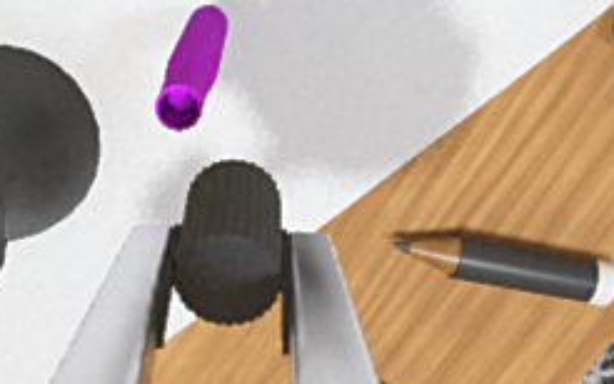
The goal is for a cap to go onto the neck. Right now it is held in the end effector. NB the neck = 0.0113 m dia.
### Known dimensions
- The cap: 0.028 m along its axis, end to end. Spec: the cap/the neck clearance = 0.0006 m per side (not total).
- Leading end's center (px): (234, 201)
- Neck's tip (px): (178, 108)
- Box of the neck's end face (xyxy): [154, 84, 202, 131]
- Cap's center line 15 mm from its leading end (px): (230, 241)
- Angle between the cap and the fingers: 0°
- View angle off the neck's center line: 16°
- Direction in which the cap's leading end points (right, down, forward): [0.00, -0.44, 0.90]
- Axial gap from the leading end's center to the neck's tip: 43.0 mm
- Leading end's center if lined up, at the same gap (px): (157, 167)
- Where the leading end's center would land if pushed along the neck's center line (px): (239, 135)
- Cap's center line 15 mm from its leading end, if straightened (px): (231, 231)
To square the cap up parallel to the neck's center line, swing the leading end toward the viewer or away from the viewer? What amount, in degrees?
7° away
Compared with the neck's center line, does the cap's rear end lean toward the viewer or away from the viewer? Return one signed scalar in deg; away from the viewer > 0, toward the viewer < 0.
7
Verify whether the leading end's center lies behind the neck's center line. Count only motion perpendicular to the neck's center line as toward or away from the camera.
Yes
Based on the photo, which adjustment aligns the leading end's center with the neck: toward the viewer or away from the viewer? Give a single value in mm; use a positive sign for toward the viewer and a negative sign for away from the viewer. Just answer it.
3.4
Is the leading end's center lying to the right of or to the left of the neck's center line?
Right
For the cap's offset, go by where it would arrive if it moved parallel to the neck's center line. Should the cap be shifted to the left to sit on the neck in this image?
Yes
